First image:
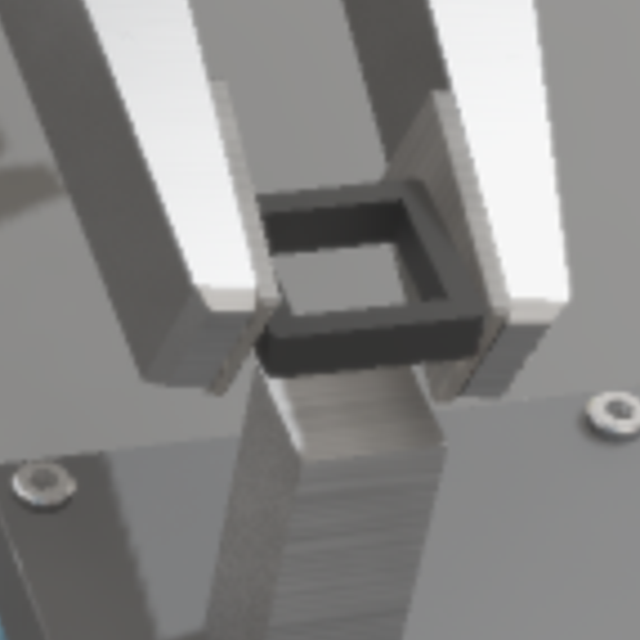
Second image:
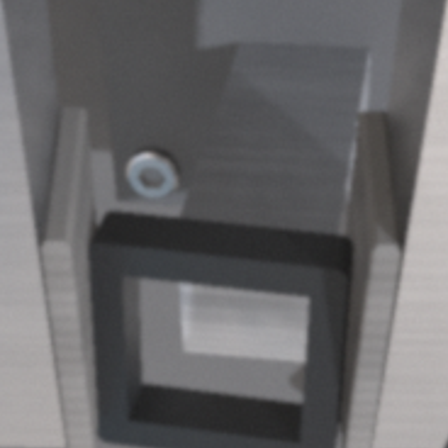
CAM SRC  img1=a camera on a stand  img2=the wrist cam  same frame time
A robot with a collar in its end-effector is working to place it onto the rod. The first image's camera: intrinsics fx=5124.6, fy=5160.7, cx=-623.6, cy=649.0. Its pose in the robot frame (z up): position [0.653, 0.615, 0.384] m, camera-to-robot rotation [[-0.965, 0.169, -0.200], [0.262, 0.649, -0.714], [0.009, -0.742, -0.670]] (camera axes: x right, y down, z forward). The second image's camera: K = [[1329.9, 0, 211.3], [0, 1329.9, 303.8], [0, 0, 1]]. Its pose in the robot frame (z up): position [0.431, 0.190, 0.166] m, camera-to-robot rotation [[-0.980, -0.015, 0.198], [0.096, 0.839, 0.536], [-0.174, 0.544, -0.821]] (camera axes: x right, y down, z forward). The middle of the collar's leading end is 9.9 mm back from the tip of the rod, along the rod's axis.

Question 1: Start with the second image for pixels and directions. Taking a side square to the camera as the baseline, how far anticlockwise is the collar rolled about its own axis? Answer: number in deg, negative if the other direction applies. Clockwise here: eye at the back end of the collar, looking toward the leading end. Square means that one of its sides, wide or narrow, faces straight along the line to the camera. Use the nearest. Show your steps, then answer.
Across its leading end, its midline runs from (107, 310) to (347, 339)
Square to the camera, that would run from (110, 287) to (342, 361)
So it's rolled about 14° anticlockwise
So: +14

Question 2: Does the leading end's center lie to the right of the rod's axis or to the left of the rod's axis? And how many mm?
Left, 2.2 mm

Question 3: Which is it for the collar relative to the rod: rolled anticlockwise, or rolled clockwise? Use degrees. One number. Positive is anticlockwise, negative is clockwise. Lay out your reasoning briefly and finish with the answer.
Across its leading end, its midline runs from (107, 310) to (347, 339)
Matched to the rod, that would run from (108, 314) to (347, 335)
So it's rolled about 2° clockwise
So: -2

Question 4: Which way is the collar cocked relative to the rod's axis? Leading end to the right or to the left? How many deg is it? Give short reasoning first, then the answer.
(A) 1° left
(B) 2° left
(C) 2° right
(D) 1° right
Leading end at (225, 324)
10 mm back along its center line: (203, 394)
If it were straight, that would be at (206, 398)
The difference has a component of 3.4 px to the left
At about 12.04 px/mm, that's 3.4 / 12.04 = 0.3 mm
Its back end leans asin(0.3 / 10) = 2° that way, so its leading end points to the right
So: C

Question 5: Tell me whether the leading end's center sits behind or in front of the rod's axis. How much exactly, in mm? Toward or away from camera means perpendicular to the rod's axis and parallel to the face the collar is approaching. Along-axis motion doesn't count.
In front, 3.9 mm

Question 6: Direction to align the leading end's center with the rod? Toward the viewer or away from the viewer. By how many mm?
Away, 3.9 mm
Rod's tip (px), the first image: (351, 401)
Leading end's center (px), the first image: (341, 300)
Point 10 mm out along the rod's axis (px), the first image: (367, 327)
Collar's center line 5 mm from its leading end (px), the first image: (348, 261)
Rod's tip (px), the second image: (256, 297)
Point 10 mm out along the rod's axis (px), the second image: (240, 363)
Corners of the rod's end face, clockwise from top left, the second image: (175, 227), (336, 238), (333, 364), (183, 351)
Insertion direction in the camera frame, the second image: [0.17, -0.60, 0.78]
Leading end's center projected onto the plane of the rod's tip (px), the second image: (243, 260)
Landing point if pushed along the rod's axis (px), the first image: (326, 374)
